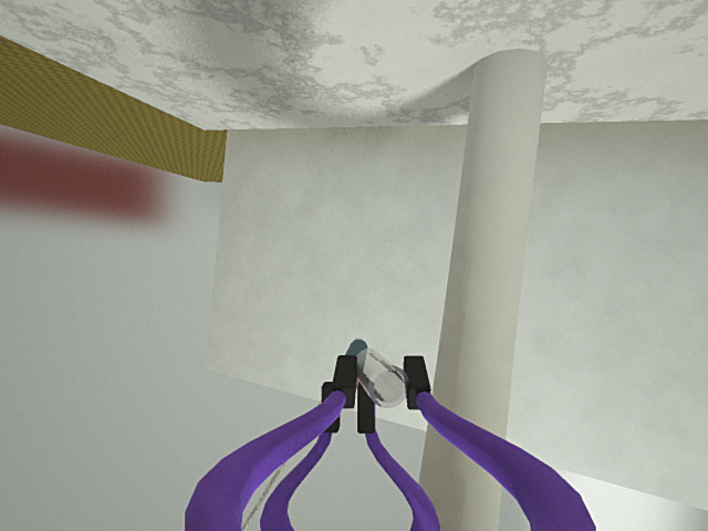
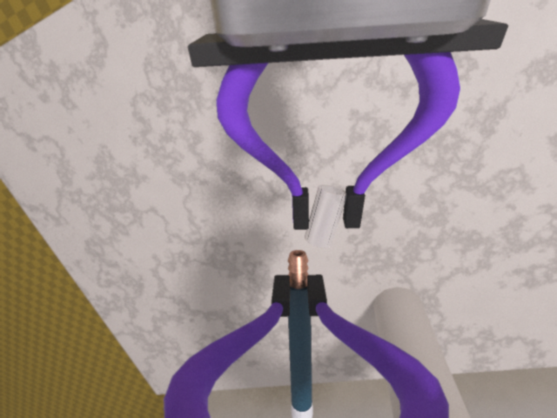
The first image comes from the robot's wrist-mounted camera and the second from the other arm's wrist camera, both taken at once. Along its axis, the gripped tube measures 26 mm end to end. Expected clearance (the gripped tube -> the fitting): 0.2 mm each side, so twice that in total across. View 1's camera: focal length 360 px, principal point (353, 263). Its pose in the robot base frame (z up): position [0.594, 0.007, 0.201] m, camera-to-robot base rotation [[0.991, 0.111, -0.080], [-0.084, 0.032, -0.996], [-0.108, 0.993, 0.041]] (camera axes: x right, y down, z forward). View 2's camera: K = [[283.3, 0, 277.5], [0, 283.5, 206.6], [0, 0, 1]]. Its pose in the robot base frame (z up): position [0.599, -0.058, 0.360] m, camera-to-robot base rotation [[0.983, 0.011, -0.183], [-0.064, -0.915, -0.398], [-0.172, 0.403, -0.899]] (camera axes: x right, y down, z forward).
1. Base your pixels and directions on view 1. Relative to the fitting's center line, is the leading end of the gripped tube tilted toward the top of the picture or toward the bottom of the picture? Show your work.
Leading end at (369, 365)
20 mm back along its center line: (384, 381)
If it were straight, that would be at (368, 378)
The difference has a component of 2.8 px toward the bottom of the picture
At about 3.19 px/mm, that's 2.8 / 3.19 = 0.9 mm
Its tail end leans asin(0.9 / 20) = 3° that way, so its leading end points toward the top of the picture
Final answer: up

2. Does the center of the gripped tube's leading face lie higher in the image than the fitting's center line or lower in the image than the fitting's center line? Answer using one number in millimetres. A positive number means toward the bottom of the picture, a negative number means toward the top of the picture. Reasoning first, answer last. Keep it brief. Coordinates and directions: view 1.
Leading end at (369, 365), fitting at (345, 385)
Gap along the axis ≈ 2.4 mm
Pushed straight on, it lands at (370, 364)
Its miss has a component of 21.0 px toward the top of the picture
Scale that way ≈ 2.67 px/mm
Offset = 21.0 / 2.67 = 7.9 mm
Final answer: -7.9

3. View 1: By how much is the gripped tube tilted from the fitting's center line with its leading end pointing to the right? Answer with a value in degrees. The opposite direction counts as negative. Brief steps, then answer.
Leading end at (369, 365)
20 mm back along its center line: (384, 381)
If it were straight, that would be at (368, 378)
The difference has a component of 15.9 px to the right
At about 3.12 px/mm, that's 15.9 / 3.12 = 5.1 mm
Its tail end leans asin(5.1 / 20) = 15° that way, so its leading end points to the left
Final answer: -15

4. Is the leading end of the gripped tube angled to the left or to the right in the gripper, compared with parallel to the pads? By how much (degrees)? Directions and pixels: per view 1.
15° left

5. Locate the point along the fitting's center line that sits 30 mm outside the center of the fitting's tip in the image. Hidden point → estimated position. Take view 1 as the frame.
(335, 411)

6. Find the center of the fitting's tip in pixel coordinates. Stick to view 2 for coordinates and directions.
(297, 253)

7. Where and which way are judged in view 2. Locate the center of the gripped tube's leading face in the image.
(317, 241)

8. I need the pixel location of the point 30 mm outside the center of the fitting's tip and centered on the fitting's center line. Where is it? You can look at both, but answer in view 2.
(296, 188)

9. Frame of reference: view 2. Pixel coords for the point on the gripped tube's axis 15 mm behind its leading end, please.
(326, 211)

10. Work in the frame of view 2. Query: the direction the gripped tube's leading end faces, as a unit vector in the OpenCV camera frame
[-0.21, 0.91, 0.35]

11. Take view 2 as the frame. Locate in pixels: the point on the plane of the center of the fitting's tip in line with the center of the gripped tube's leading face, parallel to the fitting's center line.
(317, 245)
